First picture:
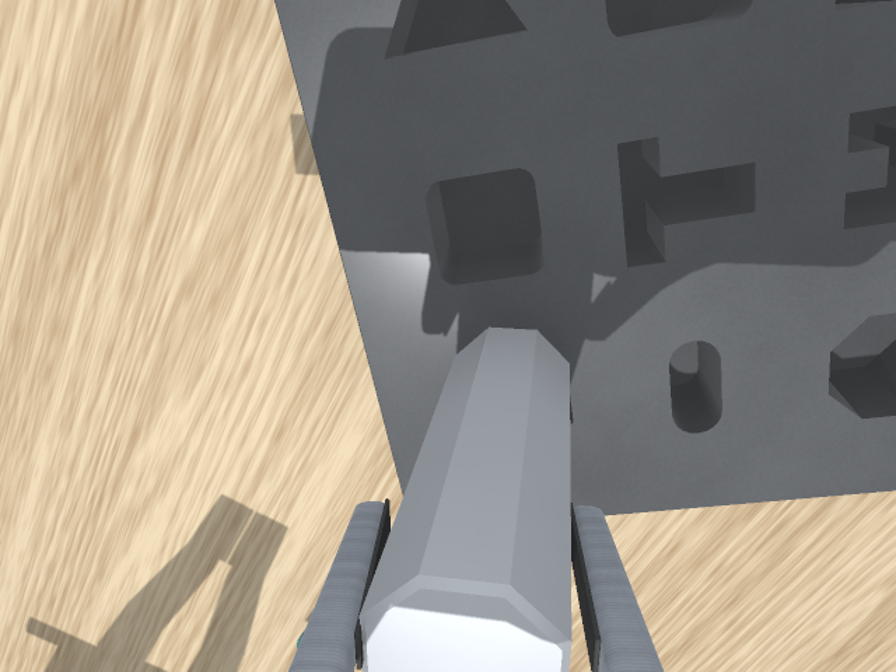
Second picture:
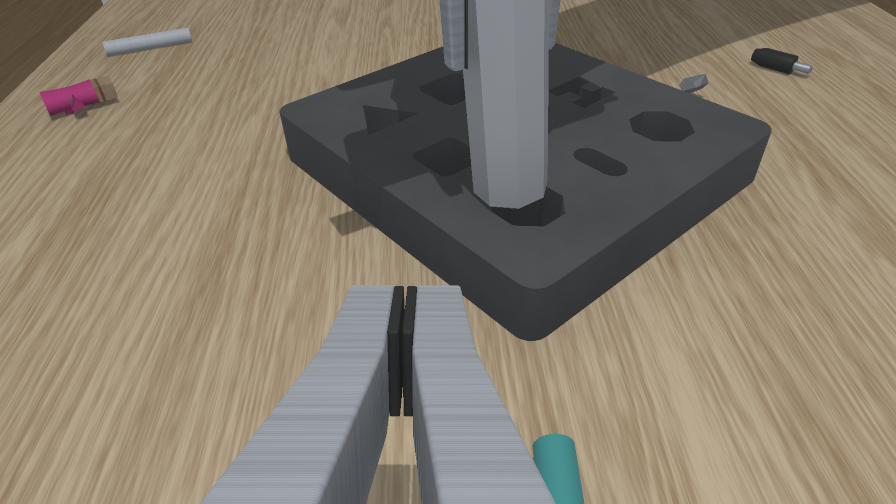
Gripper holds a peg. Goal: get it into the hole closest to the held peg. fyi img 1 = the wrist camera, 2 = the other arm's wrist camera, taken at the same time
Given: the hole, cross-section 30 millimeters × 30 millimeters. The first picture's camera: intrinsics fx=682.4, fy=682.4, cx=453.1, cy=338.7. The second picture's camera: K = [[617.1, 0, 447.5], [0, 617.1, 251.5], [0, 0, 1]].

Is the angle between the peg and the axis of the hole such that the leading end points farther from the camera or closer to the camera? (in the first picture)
farther

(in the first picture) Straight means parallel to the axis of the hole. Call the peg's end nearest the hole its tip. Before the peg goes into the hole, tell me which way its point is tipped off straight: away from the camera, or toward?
Away

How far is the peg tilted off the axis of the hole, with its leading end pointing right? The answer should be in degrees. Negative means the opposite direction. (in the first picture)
4

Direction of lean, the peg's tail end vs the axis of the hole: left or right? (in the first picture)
left

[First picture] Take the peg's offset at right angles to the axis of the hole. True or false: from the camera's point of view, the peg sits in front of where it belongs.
True
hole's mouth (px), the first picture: (515, 408)
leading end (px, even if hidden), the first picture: (511, 379)
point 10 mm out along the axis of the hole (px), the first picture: (515, 428)
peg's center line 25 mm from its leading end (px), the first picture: (503, 426)
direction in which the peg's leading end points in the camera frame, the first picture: [0.15, -0.38, 0.91]
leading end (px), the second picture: (510, 188)
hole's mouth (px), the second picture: (527, 203)
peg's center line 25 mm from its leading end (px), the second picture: (508, 137)
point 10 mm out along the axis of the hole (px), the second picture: (529, 183)
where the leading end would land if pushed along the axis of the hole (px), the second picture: (510, 192)
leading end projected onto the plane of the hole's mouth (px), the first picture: (511, 375)

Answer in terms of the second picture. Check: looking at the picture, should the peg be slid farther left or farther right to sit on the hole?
Farther right

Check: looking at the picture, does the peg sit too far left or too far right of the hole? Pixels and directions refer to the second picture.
Too far left

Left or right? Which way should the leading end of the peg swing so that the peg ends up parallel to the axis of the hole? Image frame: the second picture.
left

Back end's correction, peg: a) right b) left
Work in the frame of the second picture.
a
